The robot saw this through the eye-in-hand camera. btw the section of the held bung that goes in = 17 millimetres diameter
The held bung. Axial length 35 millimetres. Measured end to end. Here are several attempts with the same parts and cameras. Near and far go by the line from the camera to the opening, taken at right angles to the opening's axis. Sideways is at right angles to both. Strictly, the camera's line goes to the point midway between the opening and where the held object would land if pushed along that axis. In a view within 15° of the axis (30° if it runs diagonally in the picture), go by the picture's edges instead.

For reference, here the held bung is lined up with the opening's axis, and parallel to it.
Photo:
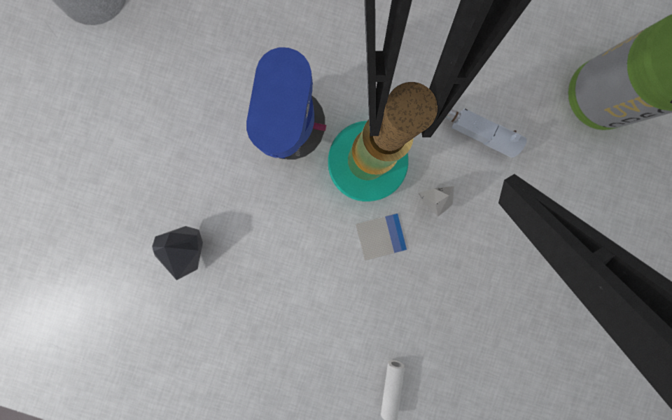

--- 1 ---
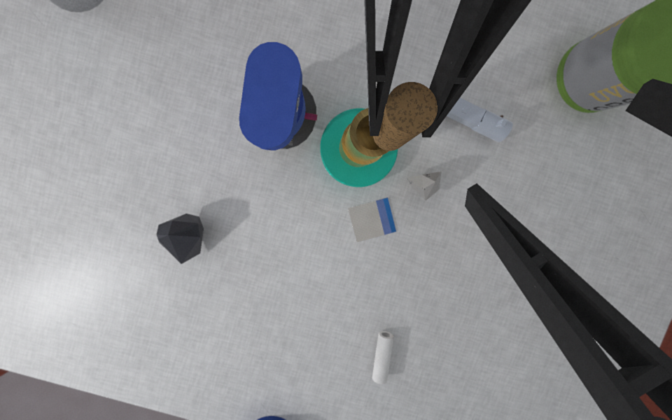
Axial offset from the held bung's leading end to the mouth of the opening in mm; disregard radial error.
Unclear when looking along the axis: about 10 to 26 mm. A side view would help.

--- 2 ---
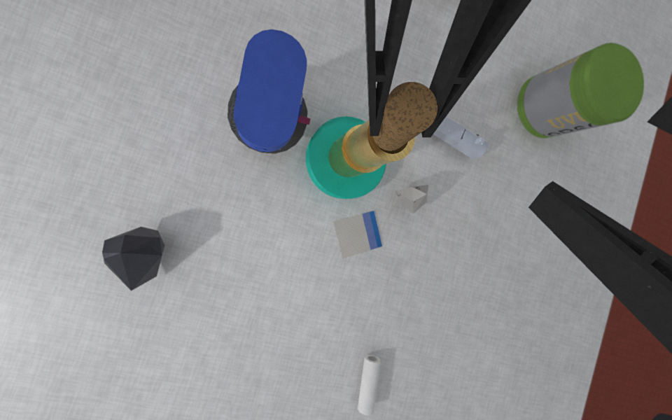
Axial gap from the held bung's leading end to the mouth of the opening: 1.9 mm

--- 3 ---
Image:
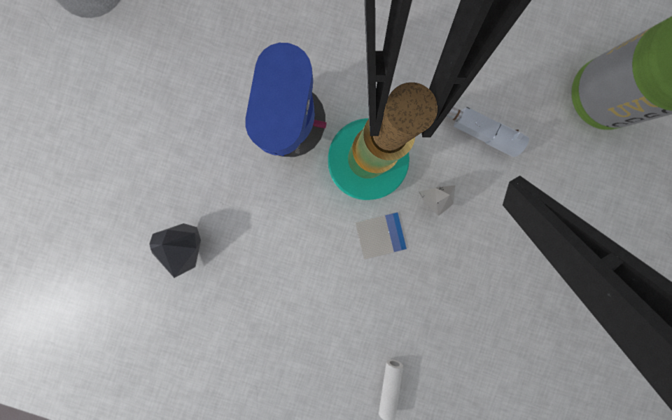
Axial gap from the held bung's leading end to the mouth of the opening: 1.6 mm

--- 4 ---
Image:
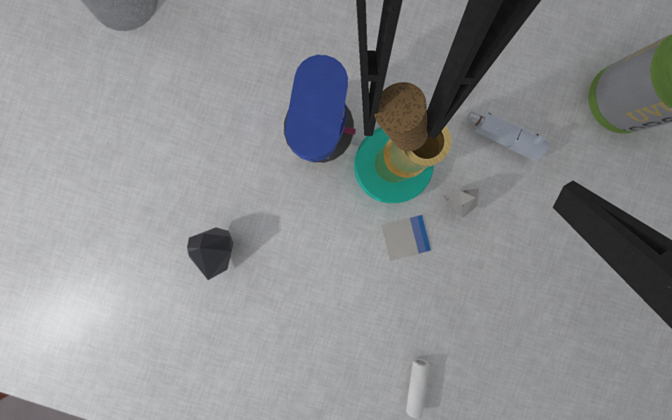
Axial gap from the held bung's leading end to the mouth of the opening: 10.2 mm

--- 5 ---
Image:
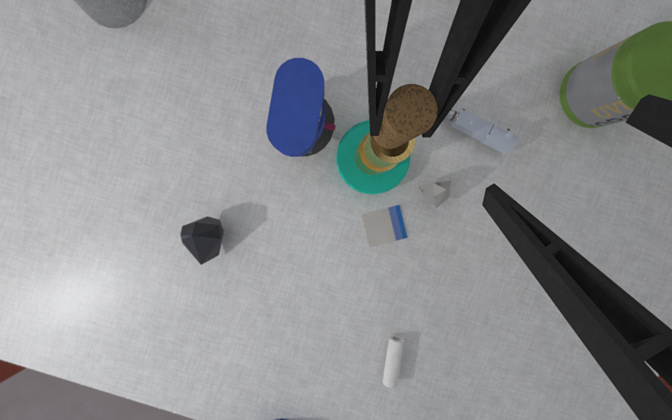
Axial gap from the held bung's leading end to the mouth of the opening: 24.3 mm
